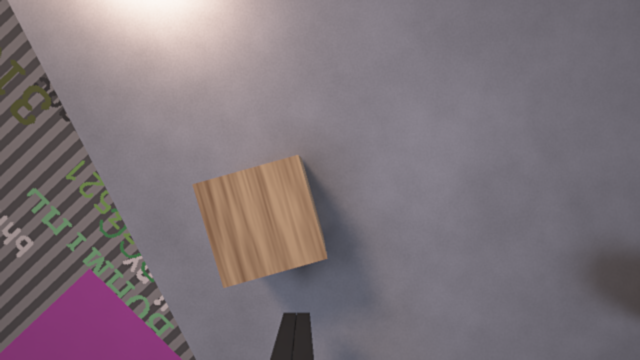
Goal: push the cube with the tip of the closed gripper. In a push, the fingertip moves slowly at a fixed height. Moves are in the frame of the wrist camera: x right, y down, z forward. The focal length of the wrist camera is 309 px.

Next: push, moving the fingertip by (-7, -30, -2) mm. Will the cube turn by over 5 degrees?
No

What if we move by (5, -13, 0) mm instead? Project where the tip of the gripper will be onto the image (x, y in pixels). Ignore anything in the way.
(308, 294)
